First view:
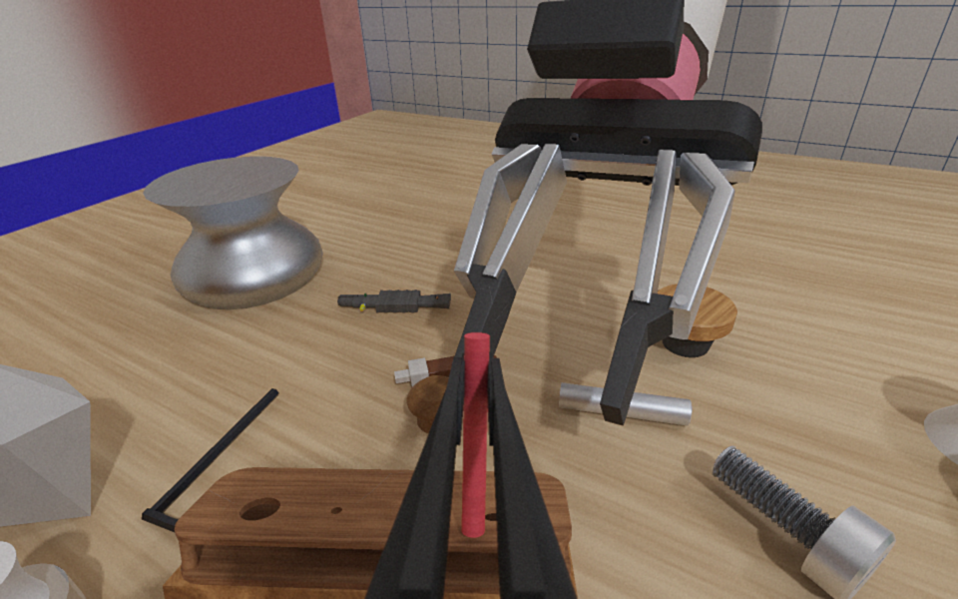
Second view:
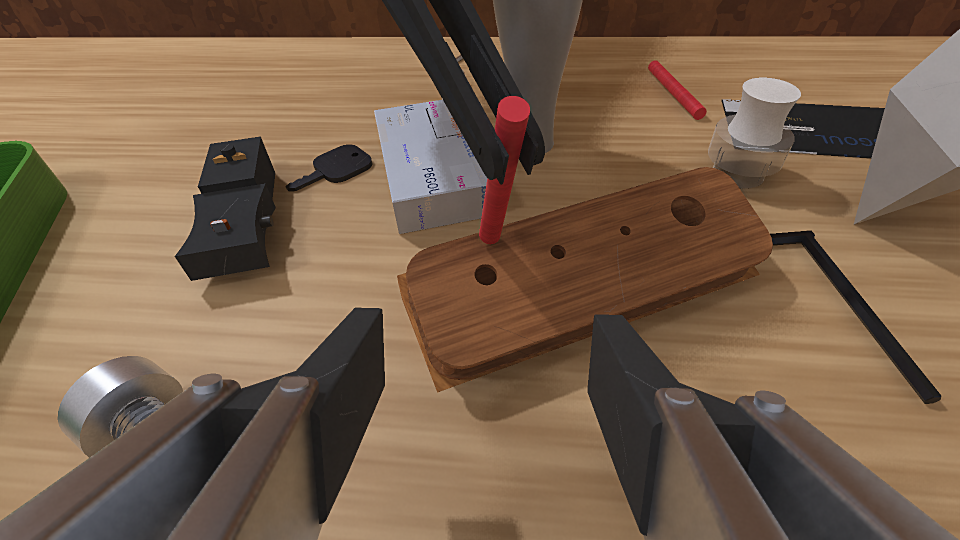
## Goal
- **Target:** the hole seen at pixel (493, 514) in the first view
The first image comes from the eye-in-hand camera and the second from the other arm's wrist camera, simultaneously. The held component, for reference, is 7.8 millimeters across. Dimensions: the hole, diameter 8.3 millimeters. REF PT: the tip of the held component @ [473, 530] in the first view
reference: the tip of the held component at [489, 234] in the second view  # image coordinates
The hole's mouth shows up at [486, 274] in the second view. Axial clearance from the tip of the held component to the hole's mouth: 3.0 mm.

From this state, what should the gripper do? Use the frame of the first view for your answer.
Swing the held component's tail end 2° left, pivoting on its tip. Move the held component 7.1 mm right and 12.9 mm to the far side. Then guide it straight in.
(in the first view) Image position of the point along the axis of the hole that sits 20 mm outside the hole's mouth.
[492, 463]
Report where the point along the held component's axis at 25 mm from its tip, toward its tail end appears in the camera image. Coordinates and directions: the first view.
[474, 461]
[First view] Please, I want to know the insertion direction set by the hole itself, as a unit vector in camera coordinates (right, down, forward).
[0.01, 0.98, 0.21]
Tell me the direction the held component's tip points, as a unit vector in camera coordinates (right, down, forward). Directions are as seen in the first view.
[-0.02, 0.98, 0.18]
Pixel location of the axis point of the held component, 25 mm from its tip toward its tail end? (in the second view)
[496, 199]
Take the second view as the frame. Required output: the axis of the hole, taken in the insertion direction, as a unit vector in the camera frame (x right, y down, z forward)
[-0.09, 0.42, 0.90]
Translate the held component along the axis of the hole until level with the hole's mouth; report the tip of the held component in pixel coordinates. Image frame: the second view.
[488, 238]
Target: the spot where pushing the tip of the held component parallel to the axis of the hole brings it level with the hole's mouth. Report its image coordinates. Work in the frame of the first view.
[473, 538]
